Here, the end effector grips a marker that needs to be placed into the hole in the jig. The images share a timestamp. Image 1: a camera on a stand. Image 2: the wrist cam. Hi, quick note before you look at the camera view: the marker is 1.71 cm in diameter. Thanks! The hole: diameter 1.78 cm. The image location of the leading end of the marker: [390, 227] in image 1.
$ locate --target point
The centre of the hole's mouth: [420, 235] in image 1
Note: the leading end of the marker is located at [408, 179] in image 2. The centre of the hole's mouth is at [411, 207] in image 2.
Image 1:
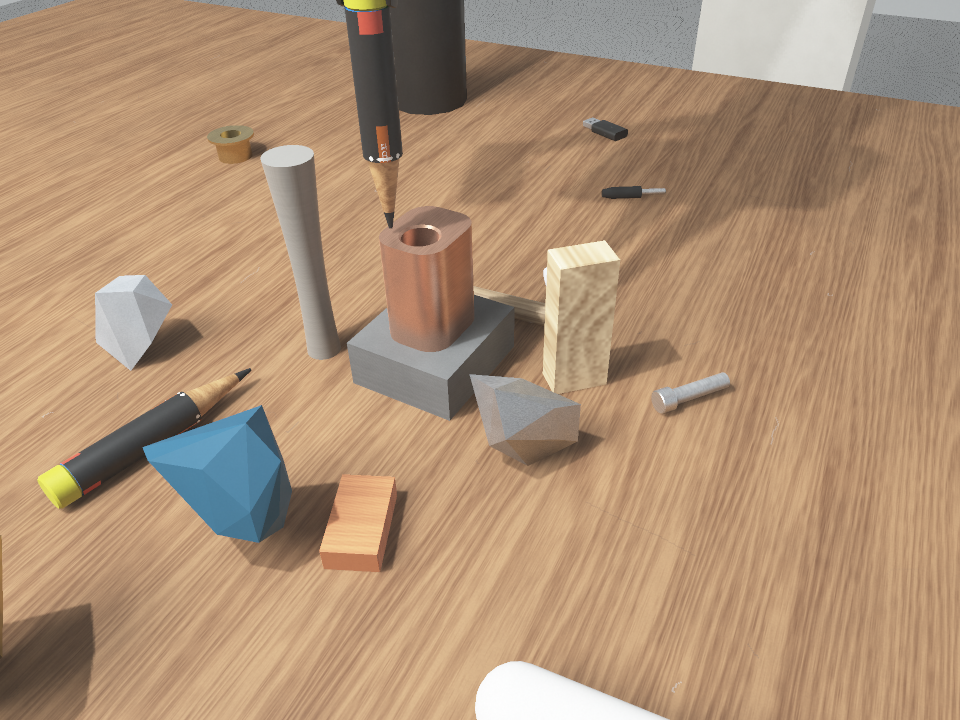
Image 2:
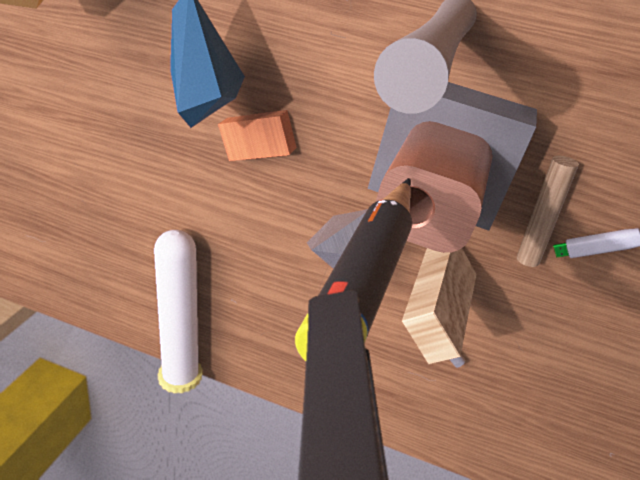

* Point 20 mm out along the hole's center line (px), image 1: [416, 195]
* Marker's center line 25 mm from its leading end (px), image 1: [385, 177]
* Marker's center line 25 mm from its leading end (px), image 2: [395, 207]
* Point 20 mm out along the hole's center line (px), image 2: [401, 229]
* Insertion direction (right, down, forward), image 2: [0.33, -0.49, 0.81]
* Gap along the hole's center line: 3 mm
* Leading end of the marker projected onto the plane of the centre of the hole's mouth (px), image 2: [410, 177]
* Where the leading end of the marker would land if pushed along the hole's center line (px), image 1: [391, 233]
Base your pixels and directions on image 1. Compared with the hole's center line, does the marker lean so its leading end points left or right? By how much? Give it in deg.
0°
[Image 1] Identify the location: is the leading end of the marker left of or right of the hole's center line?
Left
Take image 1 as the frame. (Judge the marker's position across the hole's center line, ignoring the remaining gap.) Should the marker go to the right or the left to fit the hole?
It should go to the right.
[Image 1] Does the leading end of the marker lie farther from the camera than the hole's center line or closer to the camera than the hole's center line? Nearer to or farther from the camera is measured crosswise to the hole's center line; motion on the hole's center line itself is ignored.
Farther
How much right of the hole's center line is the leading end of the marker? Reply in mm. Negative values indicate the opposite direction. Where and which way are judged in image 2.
-6
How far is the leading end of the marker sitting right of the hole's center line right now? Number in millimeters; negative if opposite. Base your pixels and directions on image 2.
-6
